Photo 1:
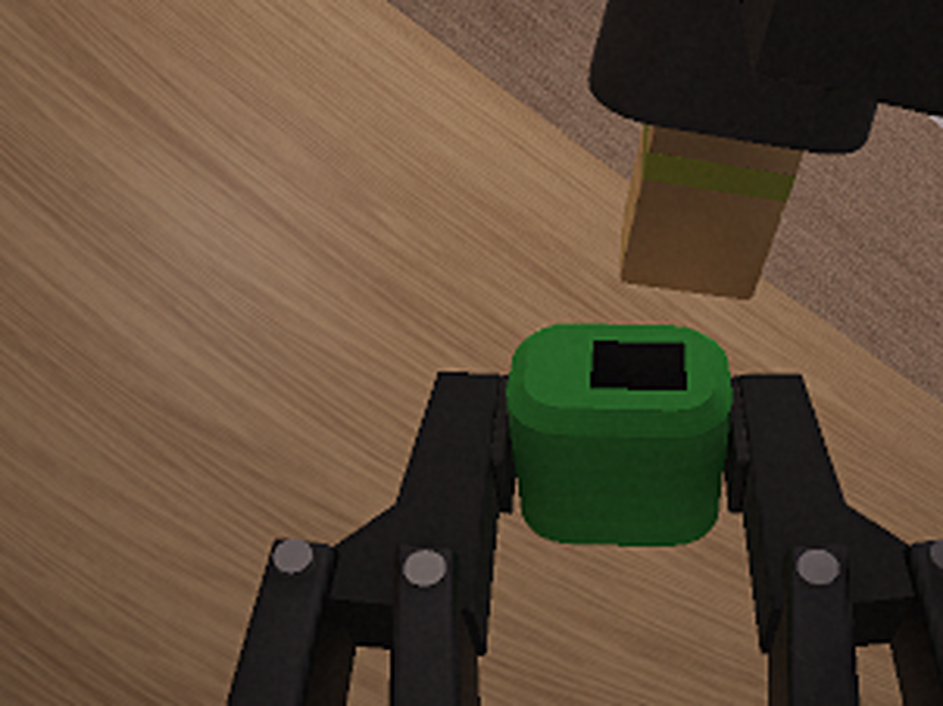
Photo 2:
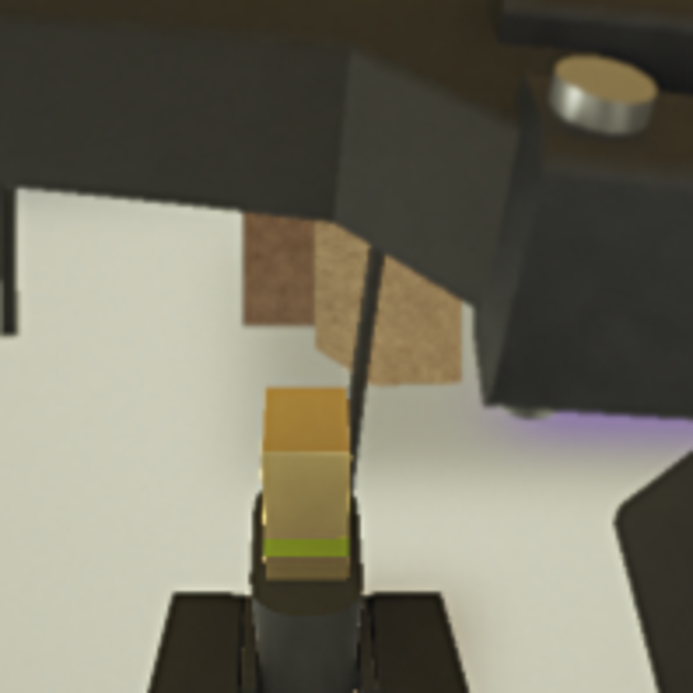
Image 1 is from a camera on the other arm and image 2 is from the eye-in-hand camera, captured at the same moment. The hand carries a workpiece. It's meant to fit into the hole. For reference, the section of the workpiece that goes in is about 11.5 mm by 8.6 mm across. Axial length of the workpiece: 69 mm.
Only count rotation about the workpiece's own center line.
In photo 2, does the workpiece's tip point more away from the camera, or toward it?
toward
